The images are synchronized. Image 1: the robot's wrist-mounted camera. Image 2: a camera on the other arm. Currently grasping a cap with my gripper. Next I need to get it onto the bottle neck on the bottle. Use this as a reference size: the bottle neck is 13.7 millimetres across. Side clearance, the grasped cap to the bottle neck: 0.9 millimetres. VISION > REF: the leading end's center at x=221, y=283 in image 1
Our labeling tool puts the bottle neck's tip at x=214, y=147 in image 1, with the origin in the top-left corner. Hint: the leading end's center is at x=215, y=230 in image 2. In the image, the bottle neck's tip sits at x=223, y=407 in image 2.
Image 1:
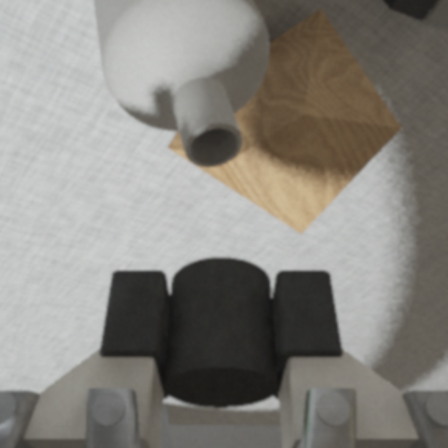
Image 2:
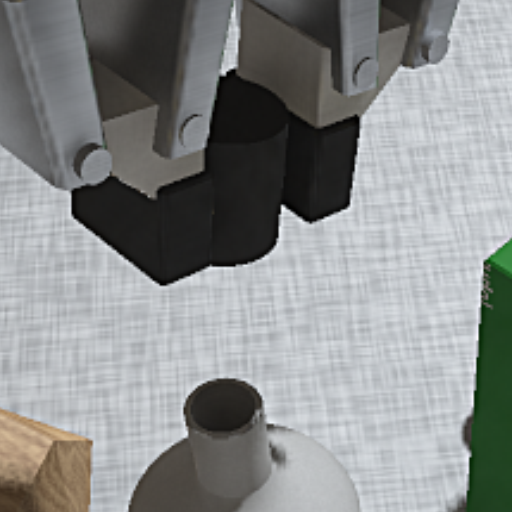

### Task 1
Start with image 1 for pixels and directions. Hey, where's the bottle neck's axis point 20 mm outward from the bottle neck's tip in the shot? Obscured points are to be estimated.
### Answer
x=234, y=213
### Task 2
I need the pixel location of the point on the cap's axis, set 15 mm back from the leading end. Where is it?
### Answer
x=221, y=359
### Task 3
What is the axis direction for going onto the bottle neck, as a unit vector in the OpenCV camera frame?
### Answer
[-0.22, -0.76, 0.61]
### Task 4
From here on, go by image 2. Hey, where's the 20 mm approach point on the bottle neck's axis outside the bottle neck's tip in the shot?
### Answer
x=208, y=325
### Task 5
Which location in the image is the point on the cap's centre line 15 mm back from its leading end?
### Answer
x=220, y=141
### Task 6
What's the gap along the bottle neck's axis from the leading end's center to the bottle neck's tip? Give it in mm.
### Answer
34 mm
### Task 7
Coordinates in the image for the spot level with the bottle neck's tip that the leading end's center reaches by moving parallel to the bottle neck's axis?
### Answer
x=240, y=380
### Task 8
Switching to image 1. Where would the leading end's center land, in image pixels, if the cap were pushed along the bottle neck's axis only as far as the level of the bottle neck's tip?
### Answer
x=188, y=158
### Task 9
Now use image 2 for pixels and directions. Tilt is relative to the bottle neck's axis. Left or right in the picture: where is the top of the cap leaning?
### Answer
Right
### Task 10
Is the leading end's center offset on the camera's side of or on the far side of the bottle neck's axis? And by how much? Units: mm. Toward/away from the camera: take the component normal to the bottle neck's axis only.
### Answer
5 mm to the far side
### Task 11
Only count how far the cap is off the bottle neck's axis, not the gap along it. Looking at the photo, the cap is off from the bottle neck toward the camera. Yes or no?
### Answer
No
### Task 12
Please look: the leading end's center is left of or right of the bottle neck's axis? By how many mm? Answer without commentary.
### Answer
4 mm right
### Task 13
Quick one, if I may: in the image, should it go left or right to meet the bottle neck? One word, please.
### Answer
left
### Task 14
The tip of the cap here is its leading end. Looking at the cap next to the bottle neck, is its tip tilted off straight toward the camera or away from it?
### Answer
Its tip is tilted off toward the camera.
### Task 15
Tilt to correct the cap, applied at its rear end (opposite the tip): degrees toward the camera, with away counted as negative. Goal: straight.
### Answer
7.1°
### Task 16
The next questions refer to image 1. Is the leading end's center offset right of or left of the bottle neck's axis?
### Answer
Left
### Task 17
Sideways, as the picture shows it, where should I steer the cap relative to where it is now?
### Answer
Further right
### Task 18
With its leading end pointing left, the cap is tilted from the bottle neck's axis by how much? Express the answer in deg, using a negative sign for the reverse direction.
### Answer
-12.4
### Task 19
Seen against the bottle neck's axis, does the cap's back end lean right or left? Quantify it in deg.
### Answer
12.4 degrees left
